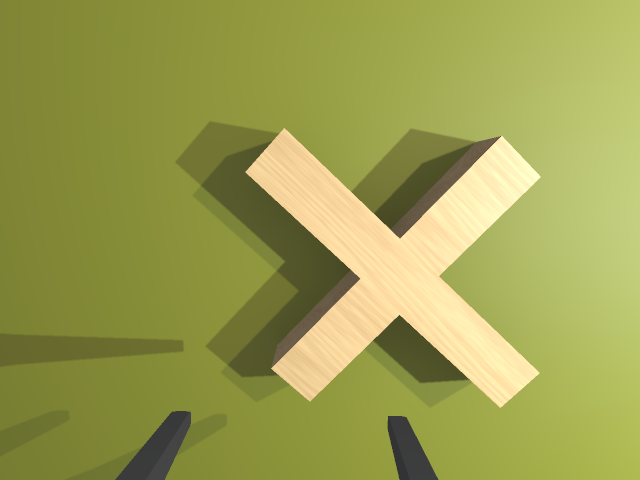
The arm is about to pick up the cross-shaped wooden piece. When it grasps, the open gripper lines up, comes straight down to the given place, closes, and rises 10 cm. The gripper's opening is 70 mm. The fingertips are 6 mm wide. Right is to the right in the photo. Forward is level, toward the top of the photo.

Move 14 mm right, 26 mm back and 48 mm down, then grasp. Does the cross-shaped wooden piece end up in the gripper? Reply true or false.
false

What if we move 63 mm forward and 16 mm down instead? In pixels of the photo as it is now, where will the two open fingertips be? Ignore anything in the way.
[195, 235] and [385, 240]

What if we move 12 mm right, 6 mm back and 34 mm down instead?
[244, 379] and [399, 383]

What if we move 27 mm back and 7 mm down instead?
[201, 468] and [382, 472]

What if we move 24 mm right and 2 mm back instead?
[259, 421] and [455, 425]

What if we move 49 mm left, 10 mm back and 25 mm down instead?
[99, 399] and [262, 403]

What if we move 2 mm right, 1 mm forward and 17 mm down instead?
[211, 388] and [385, 392]

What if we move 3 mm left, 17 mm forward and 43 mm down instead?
[215, 324] and [365, 327]
